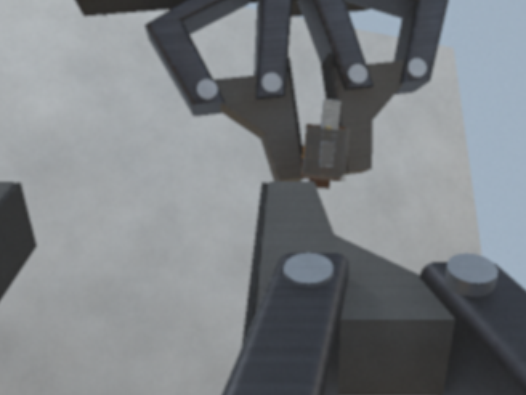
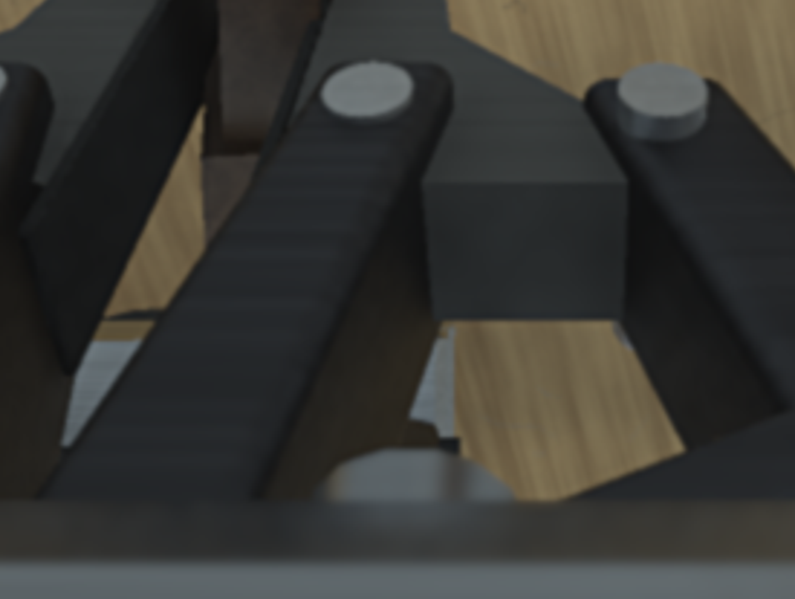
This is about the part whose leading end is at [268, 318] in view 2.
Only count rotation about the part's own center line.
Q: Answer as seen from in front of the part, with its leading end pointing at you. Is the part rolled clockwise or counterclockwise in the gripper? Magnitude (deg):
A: Clockwise, 11.8°
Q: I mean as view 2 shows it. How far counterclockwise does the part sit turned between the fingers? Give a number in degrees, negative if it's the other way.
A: +11.8
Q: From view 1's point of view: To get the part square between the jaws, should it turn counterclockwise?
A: Yes
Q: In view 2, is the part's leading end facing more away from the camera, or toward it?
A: Away
